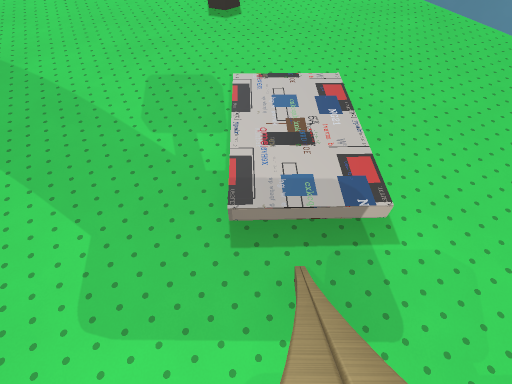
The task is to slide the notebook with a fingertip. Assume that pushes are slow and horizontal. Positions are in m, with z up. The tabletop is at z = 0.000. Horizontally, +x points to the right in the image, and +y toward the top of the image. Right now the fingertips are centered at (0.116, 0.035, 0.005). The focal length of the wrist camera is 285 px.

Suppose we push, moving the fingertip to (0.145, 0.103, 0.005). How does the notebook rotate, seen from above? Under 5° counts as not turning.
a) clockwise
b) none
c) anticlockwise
c

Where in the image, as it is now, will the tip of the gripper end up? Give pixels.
(335, 166)

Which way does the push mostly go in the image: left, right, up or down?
up

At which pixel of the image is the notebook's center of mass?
(295, 131)

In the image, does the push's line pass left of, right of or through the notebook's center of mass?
Right of it
